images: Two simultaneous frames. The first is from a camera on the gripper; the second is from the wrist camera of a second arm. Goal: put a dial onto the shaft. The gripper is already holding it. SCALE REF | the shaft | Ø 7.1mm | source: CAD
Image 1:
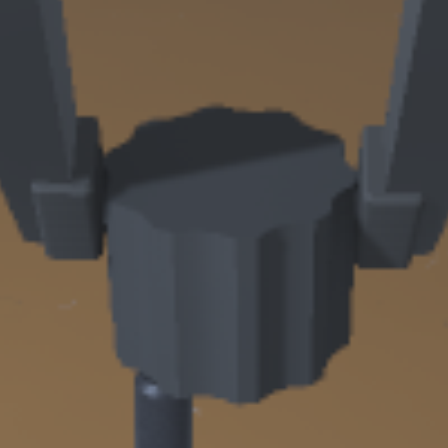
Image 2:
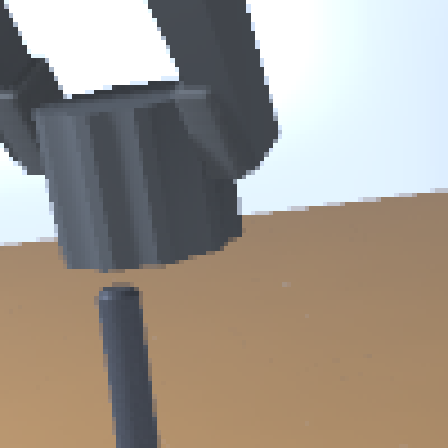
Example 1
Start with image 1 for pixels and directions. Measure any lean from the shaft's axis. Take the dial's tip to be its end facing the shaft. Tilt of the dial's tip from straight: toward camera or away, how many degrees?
Away, 2°

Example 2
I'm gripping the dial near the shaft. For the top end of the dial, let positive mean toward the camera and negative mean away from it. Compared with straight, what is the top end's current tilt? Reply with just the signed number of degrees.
2

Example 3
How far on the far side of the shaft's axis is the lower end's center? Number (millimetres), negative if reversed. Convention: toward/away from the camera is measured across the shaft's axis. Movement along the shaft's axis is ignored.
-0.4
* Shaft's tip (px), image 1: x=163, y=373
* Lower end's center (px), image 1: x=230, y=327
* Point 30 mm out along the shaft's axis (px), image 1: x=161, y=153
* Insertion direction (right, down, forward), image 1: [-0.02, 0.84, 0.54]
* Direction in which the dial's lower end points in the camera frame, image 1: [0.01, 0.82, 0.57]
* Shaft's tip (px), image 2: x=117, y=288
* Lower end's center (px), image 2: x=151, y=245
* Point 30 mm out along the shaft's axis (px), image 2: x=91, y=88
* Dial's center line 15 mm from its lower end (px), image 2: x=135, y=144
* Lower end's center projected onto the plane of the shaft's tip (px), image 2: x=157, y=291
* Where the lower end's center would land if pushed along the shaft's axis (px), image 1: x=229, y=375

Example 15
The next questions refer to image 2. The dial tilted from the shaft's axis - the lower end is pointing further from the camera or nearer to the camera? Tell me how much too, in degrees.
1° further

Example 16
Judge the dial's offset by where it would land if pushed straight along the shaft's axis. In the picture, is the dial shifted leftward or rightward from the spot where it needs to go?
It's shifted rightward.

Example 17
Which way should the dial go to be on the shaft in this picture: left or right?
left
